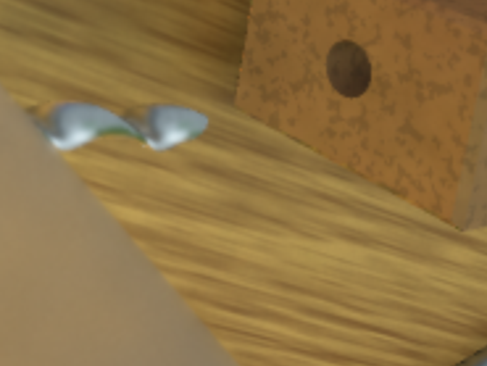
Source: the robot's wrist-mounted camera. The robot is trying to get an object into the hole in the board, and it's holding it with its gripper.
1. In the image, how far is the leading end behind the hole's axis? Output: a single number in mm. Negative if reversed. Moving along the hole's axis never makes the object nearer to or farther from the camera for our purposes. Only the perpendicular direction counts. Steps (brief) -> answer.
Leading end at [191, 128], hole at [348, 68]
Gap along the axis ≈ 23.6 mm
Pushed straight in, it lands at [385, 100]
Its miss has a component of 29.9 px toward the viewer
Scale that way ≈ 8.5 px/mm
Offset = 29.9 / 8.5 = 3.5 mm
Final answer: -3.5
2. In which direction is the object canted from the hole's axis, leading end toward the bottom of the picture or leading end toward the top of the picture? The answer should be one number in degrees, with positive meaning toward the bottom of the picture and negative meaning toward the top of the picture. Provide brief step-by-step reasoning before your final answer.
Leading end at [191, 128]
10 mm back along its center line: [101, 126]
If it were straight, that would be at [98, 141]
The difference has a component of 14.5 px toward the top of the picture
At about 12.76 px/mm, that's 14.5 / 12.76 = 1.1 mm
Its rear end leans asin(1.1 / 10) = 6° that way, so its leading end points toward the bottom of the picture
Final answer: +6
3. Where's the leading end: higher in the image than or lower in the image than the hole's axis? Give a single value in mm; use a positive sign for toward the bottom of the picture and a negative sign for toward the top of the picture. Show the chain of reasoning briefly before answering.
Leading end at [191, 128], hole at [348, 68]
Gap along the axis ≈ 23.6 mm
Pushed straight in, it lands at [385, 100]
Its miss has a component of 36.4 px toward the bottom of the picture
Scale that way ≈ 11.04 px/mm
Offset = 36.4 / 11.04 = 3.3 mm
Final answer: +3.3
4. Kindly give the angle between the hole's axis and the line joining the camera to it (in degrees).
42°
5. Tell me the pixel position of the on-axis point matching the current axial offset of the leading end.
[157, 92]
